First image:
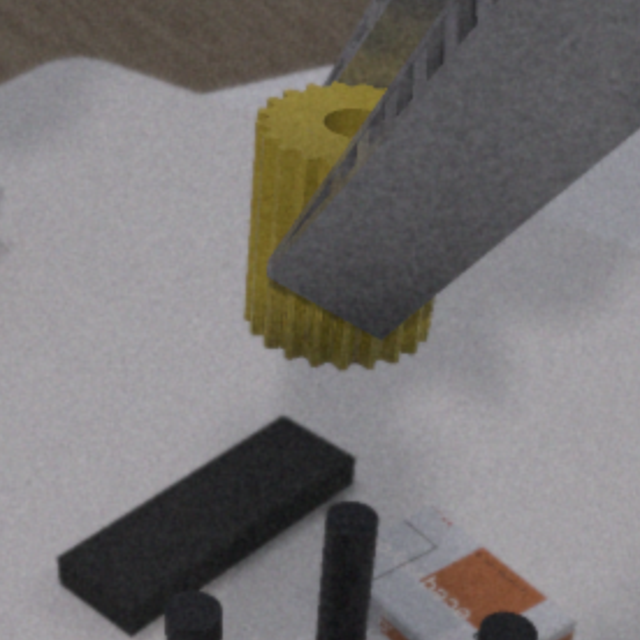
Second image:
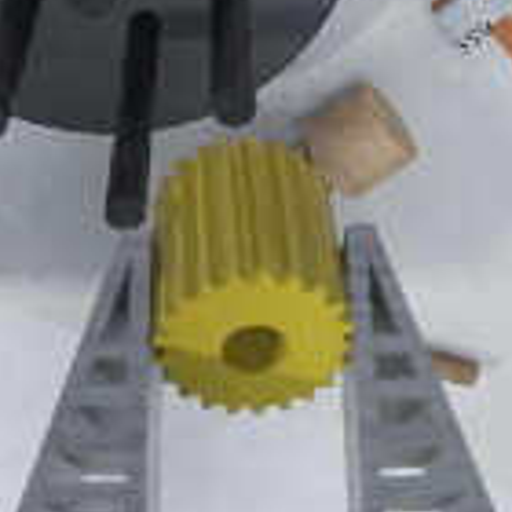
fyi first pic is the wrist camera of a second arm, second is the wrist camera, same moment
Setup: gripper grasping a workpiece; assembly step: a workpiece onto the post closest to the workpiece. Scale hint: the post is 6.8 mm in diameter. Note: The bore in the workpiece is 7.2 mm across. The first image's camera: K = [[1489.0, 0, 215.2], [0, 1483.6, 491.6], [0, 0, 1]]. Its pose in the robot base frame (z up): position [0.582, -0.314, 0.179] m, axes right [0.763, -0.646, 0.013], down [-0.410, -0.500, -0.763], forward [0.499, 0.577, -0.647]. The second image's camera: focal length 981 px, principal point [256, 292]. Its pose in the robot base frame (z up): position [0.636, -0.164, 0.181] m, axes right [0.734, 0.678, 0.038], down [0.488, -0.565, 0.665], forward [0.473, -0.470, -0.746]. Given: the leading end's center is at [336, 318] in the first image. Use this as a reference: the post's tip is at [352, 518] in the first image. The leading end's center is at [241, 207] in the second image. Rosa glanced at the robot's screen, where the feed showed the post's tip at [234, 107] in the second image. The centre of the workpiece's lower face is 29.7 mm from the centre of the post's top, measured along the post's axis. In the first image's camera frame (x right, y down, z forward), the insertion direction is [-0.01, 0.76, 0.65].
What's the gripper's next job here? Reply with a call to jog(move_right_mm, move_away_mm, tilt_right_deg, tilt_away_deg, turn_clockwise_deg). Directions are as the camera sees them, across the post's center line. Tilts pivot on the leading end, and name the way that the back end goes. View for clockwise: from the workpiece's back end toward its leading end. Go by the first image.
jog(3.9, -0.4, -1, -2, 0)
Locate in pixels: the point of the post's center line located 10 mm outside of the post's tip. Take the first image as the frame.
[358, 457]
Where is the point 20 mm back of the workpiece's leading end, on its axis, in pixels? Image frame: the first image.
[354, 158]
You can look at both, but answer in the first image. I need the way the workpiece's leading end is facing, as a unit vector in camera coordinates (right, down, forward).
[-0.04, 0.78, 0.63]
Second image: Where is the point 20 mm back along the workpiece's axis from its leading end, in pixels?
[252, 322]
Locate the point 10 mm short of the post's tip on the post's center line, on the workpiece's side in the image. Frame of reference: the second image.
[235, 145]
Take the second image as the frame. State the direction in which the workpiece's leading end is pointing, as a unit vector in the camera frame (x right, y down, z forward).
[-0.07, -0.68, 0.73]
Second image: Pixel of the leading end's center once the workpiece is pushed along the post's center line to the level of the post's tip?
[236, 84]
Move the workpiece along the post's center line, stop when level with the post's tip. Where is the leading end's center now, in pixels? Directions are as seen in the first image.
[321, 513]
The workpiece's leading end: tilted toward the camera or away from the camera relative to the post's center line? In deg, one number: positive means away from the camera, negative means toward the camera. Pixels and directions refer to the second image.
-1
